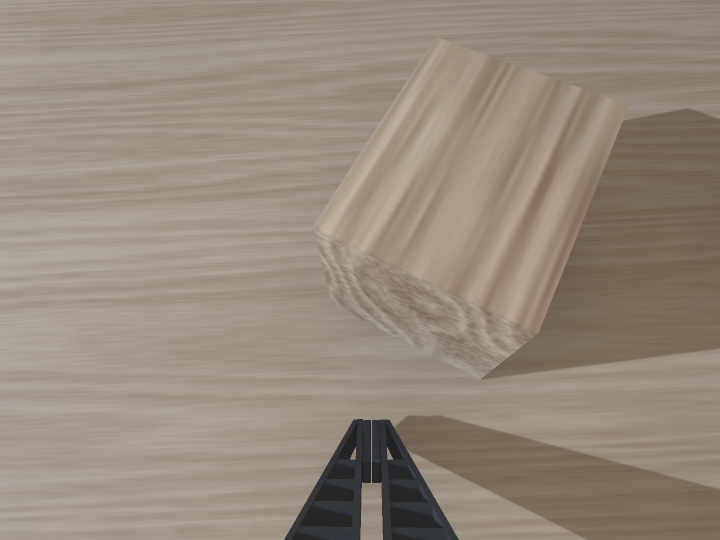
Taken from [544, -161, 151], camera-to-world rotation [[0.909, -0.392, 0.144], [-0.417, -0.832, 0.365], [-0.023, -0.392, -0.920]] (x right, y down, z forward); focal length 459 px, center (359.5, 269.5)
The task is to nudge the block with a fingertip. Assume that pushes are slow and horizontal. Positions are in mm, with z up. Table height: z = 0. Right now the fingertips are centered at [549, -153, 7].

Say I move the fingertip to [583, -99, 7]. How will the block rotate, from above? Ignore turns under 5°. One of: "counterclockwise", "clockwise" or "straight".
clockwise

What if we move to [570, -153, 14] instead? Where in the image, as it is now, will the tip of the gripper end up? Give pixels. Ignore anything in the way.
[437, 395]

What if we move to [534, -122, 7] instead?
[289, 358]

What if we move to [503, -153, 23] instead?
[207, 505]

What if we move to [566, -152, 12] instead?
[423, 399]

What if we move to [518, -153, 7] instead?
[274, 477]
